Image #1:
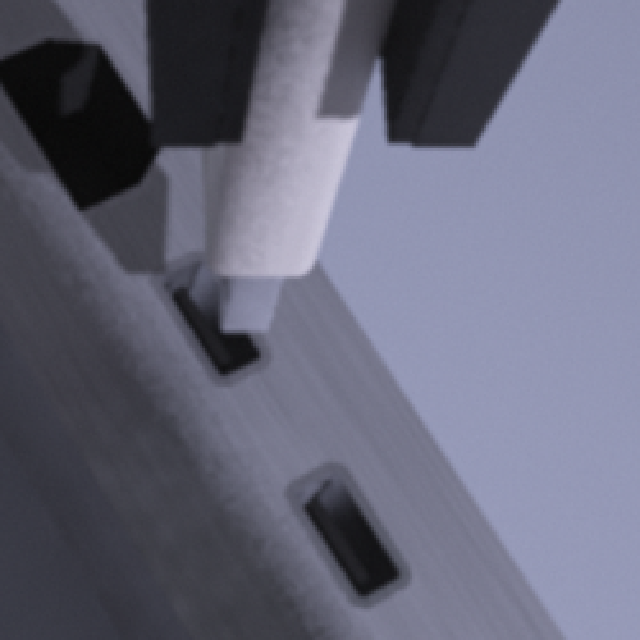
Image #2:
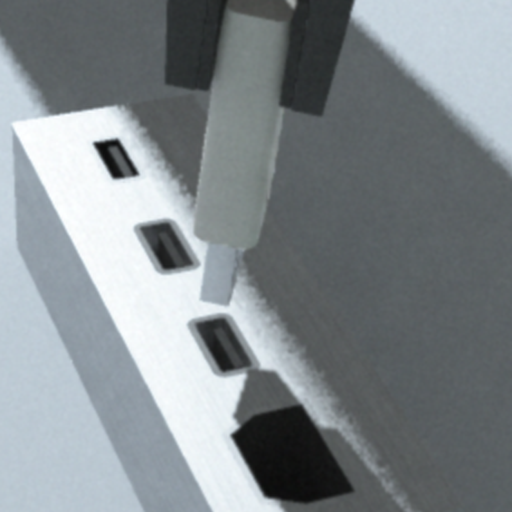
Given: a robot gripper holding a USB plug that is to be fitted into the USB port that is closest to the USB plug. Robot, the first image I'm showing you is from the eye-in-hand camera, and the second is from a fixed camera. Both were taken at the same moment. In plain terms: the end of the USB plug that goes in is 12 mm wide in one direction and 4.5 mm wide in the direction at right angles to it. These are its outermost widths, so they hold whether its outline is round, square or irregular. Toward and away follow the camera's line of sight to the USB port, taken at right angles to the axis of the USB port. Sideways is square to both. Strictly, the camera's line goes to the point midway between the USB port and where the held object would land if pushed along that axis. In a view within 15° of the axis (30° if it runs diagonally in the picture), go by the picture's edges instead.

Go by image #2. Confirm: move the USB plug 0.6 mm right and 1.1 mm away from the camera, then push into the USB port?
No. That move goes the wrong way. Tilt the USB plug's rear end 5° left and 4° away from the camera, pivoting on its leading end. Twist it 30° counterclockwise, as seen from its rear end. Move the USB plug 0.6 mm right and 1.1 mm towards the camera. Then push it straight in.
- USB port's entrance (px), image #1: (210, 317)
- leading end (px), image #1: (242, 276)
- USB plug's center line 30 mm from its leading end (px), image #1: (285, 75)
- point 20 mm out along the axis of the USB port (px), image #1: (253, 223)
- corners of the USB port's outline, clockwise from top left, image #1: (158, 278), (200, 258), (263, 357), (221, 379)
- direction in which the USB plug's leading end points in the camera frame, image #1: [0.00, 0.32, 0.95]
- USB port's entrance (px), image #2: (223, 344)
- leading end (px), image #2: (221, 279)
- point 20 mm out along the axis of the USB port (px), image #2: (226, 237)
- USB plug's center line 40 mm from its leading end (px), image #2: (255, 58)
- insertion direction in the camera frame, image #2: [-0.07, 0.82, 0.57]
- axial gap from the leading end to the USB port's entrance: 11.5 mm
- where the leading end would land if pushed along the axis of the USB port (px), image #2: (219, 339)
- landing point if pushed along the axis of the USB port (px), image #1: (218, 327)
